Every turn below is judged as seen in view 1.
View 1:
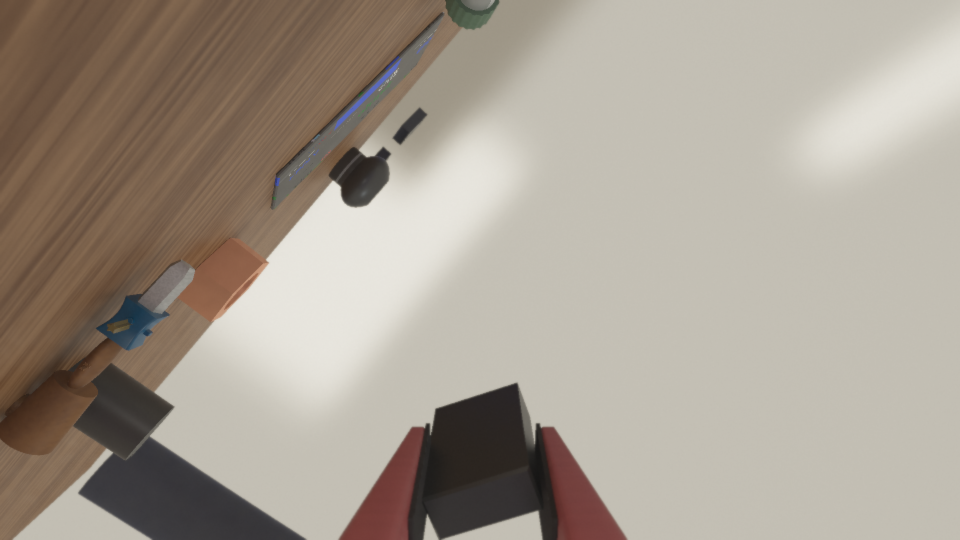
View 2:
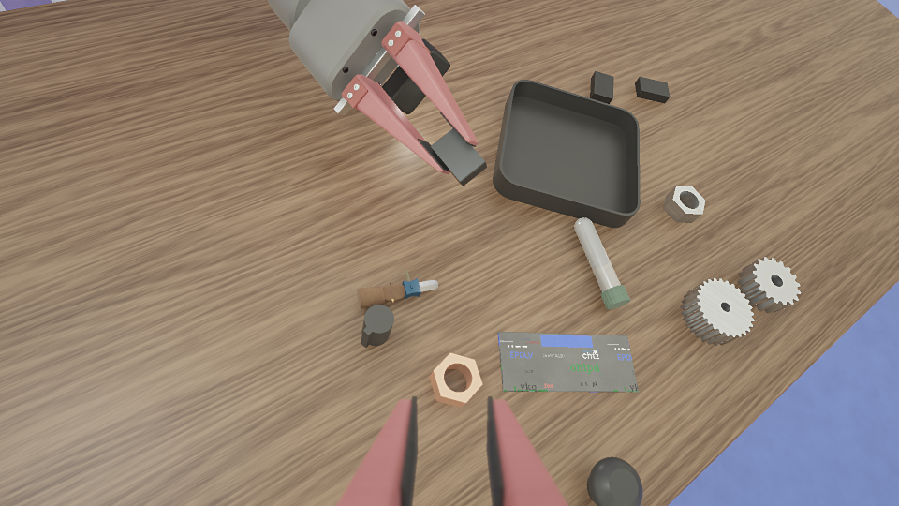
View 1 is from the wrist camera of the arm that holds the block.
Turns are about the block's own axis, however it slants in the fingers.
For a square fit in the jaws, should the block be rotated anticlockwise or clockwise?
clockwise
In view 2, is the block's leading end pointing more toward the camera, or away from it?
toward
